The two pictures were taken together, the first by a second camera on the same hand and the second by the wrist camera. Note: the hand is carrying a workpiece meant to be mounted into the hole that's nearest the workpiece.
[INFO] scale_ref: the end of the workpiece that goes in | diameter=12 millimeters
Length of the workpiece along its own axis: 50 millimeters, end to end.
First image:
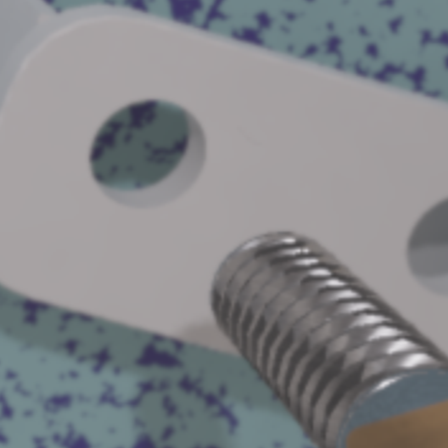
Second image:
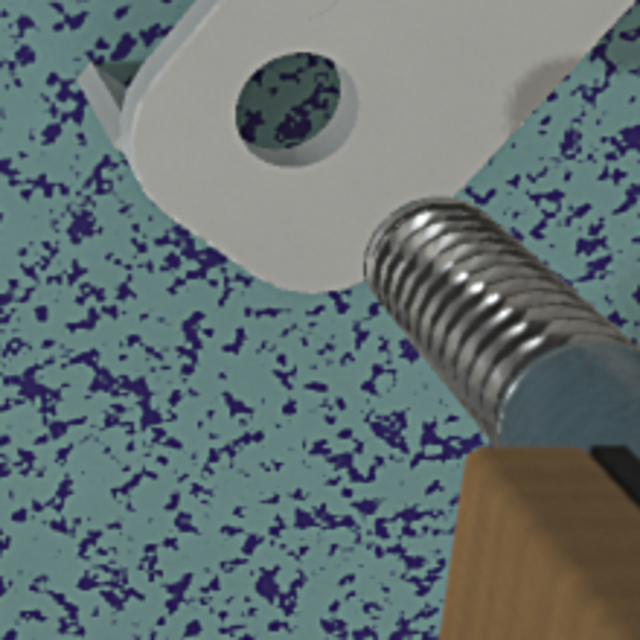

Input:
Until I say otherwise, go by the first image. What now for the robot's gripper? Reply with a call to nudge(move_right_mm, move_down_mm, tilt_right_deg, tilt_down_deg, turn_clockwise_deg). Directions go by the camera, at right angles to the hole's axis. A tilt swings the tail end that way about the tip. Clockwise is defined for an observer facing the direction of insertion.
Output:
nudge(0.5, 0.0, 0, 0, 0)
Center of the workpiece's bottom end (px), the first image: (272, 289)
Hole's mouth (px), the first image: (148, 154)
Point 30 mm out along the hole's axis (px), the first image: (269, 280)
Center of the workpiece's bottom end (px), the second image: (430, 256)
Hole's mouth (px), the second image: (296, 110)
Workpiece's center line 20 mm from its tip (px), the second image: (565, 397)
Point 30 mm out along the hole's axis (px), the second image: (423, 242)
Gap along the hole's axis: 32 mm
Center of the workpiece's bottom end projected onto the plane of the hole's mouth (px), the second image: (295, 114)
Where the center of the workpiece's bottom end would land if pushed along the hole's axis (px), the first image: (143, 154)

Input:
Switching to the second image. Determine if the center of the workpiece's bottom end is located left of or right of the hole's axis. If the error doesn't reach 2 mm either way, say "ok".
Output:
ok
